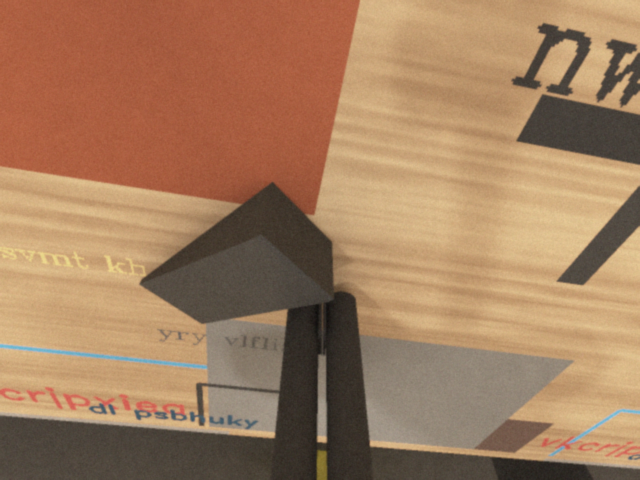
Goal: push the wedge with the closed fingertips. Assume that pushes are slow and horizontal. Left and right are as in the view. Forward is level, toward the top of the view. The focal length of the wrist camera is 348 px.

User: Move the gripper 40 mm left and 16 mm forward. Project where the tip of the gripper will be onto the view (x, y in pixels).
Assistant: (216, 271)

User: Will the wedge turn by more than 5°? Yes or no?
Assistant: Yes
